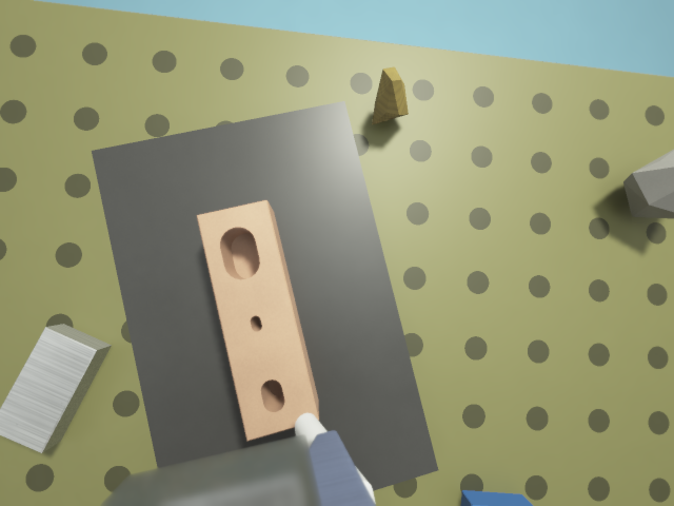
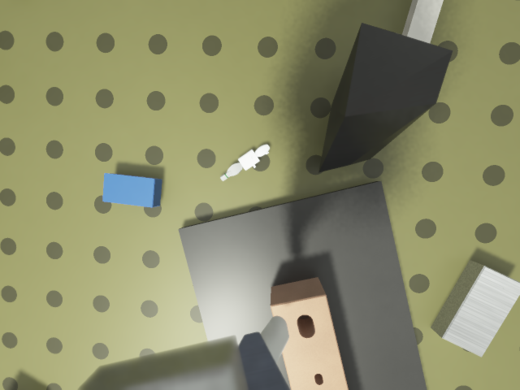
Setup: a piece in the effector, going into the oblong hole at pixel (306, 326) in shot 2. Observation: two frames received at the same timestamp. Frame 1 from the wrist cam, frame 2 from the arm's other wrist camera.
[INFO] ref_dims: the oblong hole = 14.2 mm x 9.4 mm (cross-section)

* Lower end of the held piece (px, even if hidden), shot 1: (306, 429)
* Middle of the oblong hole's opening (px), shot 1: (272, 395)
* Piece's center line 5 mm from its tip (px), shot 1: (310, 436)
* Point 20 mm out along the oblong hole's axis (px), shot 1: (265, 416)
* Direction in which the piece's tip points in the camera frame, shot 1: [-0.42, 0.03, 0.91]
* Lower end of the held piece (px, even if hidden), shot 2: (280, 328)
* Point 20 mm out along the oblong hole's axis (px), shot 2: (311, 351)
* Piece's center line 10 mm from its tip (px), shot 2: (273, 340)
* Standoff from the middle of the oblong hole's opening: 15.1 mm
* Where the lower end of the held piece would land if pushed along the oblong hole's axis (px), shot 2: (279, 312)
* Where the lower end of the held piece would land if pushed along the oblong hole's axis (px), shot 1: (307, 412)
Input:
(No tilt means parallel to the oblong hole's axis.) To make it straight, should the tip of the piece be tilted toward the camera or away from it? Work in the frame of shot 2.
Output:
The tip should be tilted 5° toward the camera.
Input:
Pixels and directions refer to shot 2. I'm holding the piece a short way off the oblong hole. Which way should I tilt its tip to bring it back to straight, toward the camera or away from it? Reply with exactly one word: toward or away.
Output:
toward
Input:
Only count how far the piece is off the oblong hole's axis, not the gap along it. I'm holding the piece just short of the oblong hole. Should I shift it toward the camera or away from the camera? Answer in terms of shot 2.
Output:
I should shift it away from the camera.
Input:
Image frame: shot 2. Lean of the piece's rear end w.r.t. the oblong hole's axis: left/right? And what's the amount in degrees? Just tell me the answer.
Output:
Left, 20°
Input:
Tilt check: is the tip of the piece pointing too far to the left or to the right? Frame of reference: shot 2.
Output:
right
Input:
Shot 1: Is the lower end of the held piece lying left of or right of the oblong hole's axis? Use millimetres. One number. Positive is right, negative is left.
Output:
16.3
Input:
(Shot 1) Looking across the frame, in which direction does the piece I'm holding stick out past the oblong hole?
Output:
To the right.
